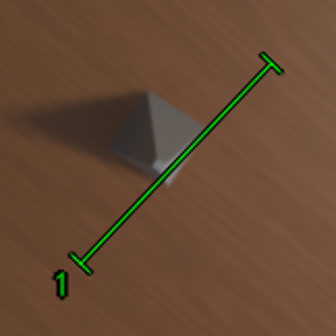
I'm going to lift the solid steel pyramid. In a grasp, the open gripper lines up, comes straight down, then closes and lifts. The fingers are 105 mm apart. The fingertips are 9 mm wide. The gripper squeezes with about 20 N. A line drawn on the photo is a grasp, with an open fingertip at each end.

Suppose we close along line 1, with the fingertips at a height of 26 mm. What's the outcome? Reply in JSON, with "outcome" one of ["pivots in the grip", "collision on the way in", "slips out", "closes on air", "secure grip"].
{"outcome": "secure grip"}
